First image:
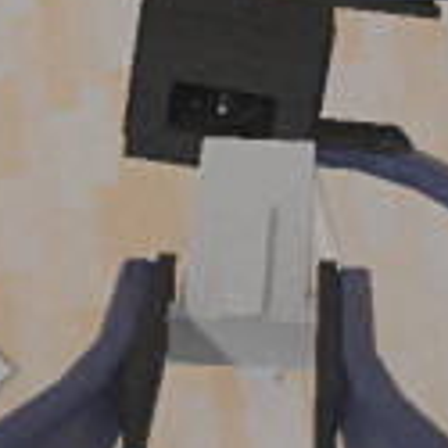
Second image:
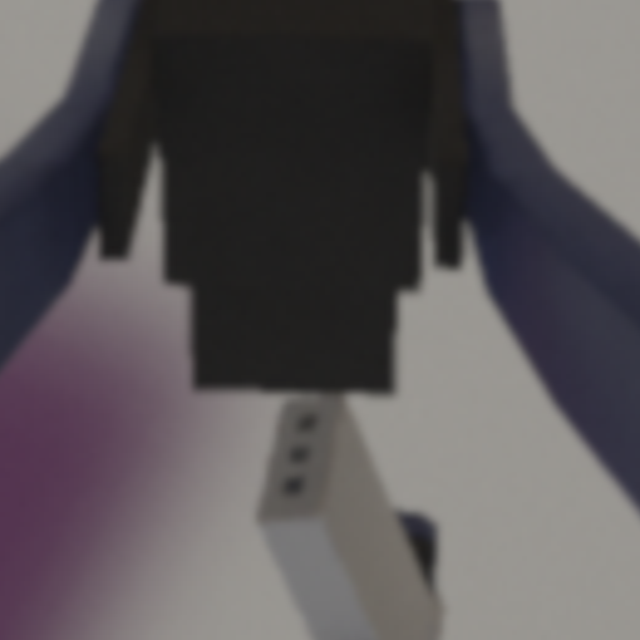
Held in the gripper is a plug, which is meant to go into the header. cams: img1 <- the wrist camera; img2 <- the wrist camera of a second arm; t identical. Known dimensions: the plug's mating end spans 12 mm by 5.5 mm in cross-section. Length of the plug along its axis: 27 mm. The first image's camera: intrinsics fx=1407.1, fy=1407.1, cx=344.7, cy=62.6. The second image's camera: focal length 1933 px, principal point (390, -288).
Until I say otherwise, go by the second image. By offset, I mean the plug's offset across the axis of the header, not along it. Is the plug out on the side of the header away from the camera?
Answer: No

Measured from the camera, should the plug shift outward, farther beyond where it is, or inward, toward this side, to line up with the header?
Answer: Outward

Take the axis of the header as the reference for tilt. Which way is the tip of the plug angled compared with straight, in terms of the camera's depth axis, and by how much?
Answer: Away from the camera, 3°

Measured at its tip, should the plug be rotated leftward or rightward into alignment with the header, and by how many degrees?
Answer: Rightward, 18°

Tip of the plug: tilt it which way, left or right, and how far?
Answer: 18° to the right

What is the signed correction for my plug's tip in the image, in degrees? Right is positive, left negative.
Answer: 18°
